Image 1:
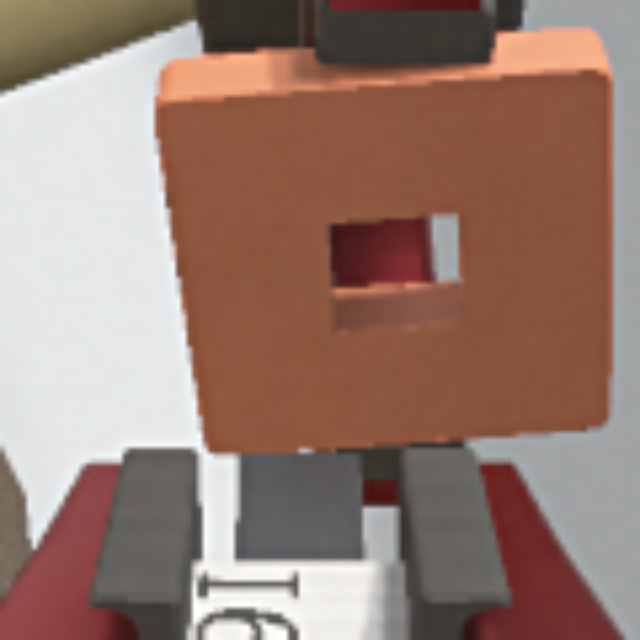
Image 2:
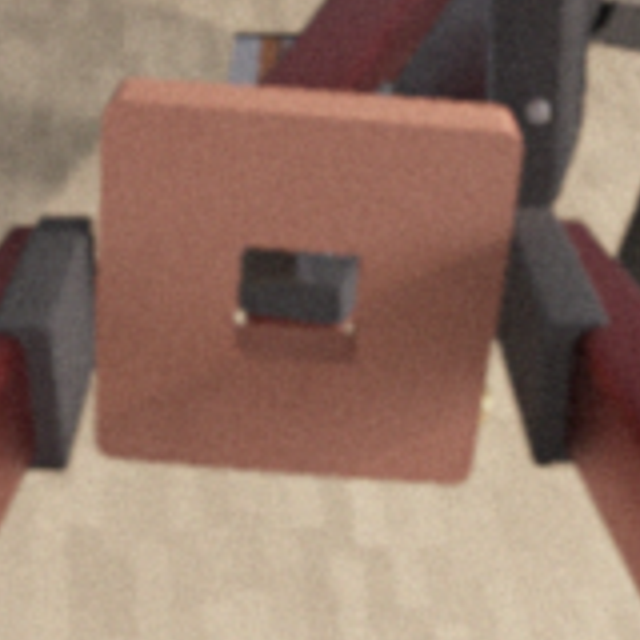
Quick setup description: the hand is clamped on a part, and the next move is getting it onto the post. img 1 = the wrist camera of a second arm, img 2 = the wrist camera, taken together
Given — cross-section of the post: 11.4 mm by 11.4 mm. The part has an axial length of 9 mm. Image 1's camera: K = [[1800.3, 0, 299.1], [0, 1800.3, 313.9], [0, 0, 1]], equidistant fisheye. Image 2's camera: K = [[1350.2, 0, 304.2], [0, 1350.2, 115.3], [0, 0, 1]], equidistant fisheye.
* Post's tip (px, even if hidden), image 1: x=299, y=485
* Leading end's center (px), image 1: x=396, y=276
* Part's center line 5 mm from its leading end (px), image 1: x=394, y=251
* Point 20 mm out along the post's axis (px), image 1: x=299, y=359
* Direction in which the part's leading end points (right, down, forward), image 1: [0.00, 0.57, -0.82]
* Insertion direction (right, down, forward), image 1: [0.00, 0.59, -0.81]
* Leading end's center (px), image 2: x=298, y=274
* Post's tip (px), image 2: x=272, y=254
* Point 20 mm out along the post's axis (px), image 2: x=270, y=314
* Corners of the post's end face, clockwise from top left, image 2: x=246, y=231, x=297, y=230, x=297, y=276, x=247, y=277
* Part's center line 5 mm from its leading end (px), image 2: x=297, y=291
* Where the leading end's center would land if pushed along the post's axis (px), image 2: x=297, y=187
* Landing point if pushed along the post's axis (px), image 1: x=410, y=455

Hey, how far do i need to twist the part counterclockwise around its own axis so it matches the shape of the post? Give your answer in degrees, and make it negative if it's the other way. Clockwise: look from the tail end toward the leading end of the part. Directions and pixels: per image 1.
5

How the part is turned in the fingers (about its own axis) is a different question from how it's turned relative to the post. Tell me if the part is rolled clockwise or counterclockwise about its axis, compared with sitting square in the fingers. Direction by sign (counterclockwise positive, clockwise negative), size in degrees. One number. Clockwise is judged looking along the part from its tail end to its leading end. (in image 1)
-5

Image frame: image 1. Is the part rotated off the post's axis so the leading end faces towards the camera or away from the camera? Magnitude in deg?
1 deg towards

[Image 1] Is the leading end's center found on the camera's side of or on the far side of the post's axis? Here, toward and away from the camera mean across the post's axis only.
Camera's side

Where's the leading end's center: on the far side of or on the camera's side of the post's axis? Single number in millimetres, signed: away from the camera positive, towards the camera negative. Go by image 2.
-10.6

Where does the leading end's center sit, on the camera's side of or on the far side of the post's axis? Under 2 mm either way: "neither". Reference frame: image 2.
Camera's side
